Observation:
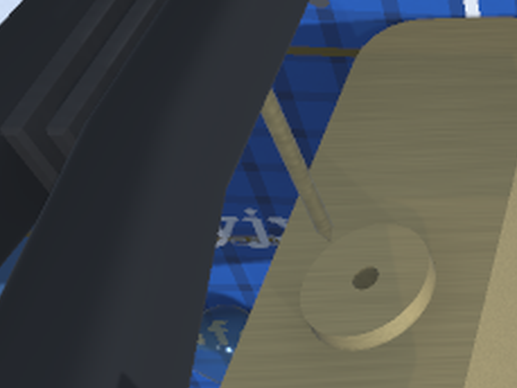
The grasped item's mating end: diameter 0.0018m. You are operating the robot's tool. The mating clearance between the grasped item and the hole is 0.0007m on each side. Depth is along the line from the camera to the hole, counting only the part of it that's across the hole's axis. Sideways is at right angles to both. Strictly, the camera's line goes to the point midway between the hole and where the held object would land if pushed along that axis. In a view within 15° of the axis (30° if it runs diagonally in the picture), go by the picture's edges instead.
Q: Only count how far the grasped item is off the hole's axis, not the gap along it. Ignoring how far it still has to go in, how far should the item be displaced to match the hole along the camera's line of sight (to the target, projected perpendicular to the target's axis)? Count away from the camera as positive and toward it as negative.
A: +0.9 mm
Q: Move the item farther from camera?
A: Yes
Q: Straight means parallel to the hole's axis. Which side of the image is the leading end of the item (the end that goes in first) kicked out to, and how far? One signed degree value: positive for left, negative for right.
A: 2°
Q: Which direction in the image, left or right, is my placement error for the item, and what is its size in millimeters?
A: Left, 1.4 mm
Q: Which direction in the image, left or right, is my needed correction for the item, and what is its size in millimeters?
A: Right, 1.4 mm
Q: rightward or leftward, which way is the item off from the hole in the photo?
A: leftward
